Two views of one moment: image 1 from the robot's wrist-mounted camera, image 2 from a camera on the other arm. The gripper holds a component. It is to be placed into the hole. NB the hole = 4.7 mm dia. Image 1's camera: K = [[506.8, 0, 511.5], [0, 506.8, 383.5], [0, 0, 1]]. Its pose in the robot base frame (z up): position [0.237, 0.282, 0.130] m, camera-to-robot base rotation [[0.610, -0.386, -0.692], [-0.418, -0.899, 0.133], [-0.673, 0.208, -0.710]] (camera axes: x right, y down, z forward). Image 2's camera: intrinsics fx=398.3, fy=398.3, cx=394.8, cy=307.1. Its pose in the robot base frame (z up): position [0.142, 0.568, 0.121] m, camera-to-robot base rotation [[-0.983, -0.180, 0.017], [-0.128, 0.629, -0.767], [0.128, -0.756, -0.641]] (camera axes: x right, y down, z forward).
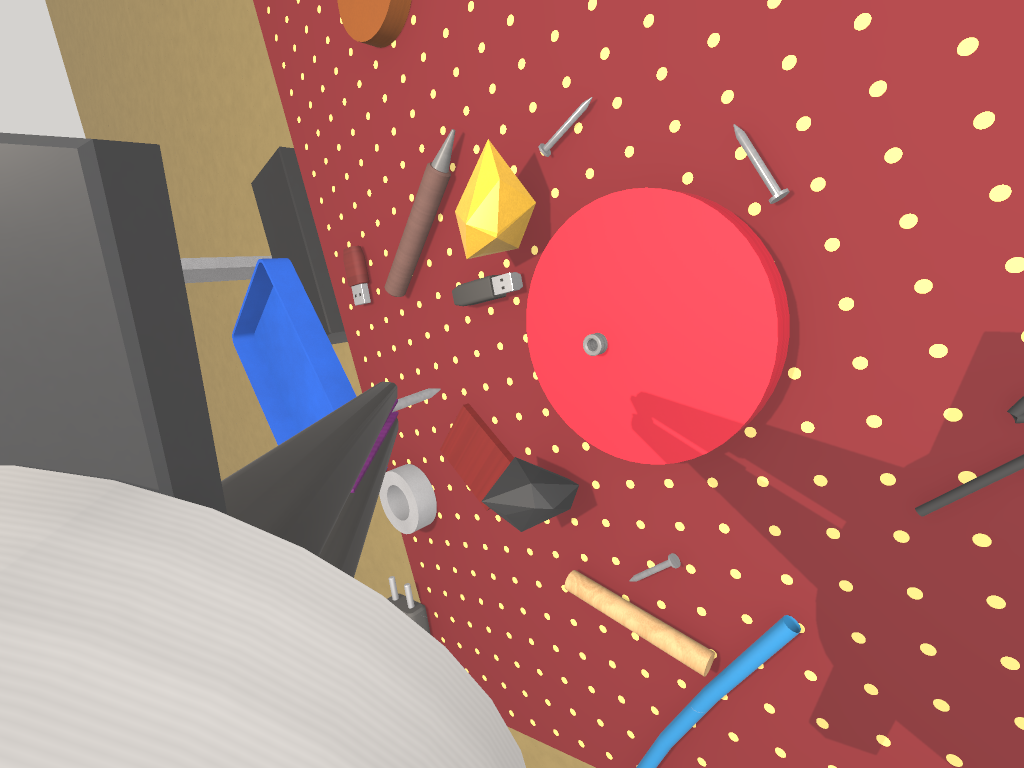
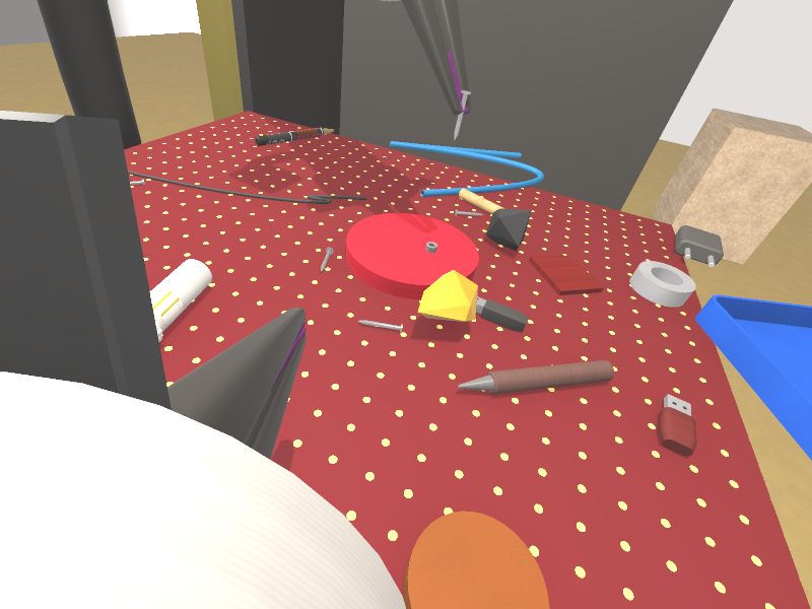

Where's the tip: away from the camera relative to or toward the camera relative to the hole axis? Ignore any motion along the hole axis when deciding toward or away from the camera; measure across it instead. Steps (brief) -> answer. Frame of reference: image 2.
Image 2: tip at [454, 140], hole at [432, 244]
Image 1: tip at [440, 389], hole at [591, 345]
Let g be the gap along the axis, d the offset away from image 2's camera, and s the offset to the right in image 2
s ≈ -0.5 mm
In image 2 it looks 65.3 mm out along the axis: 0.87 g + 0.5 d = 65.3
In image 1 it looks 0.6 mm across the axis (down is positive): 0.98 d + 0.18 s = 0.6
Solving: g = 74.7 mm, d = 0.7 mm
So: away
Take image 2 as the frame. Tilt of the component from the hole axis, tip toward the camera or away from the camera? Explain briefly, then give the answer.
If it were straight, the component would be seen about 74° from end-on
It's seen about 77° from end-on
Its rear end leans 77 - 74 = 3° away from the camera, so its tip points toward the camera
So: toward
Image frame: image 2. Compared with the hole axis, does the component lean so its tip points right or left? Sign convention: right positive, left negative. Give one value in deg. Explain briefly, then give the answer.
Tip at [454, 140]
20 mm back along its center line: [462, 105]
If it were straight, that would be at [462, 105]
The difference has a component of 0.8 px right
At about 1.69 px/mm, that's 0.8 / 1.69 = 0.5 mm
Its rear end leans asin(0.5 / 20) = 1° that way, so its tip points left
So: -1
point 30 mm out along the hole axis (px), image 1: [541, 359]
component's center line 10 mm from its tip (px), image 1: [410, 400]
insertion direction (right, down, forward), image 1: [0.67, -0.21, 0.71]
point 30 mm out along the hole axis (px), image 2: [440, 207]
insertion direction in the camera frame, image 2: [-0.13, 0.76, 0.64]
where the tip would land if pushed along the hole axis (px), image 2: [431, 243]
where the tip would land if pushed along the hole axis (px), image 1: [593, 346]
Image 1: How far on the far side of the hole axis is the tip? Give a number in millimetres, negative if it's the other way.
-0.6
